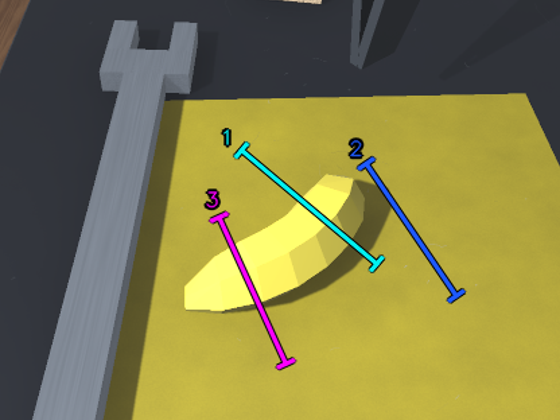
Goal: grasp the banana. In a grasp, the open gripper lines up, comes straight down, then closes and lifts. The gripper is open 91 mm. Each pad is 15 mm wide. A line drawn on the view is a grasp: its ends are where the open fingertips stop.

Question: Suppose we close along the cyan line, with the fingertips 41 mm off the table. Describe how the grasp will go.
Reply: The fingers miss it, and close on air.
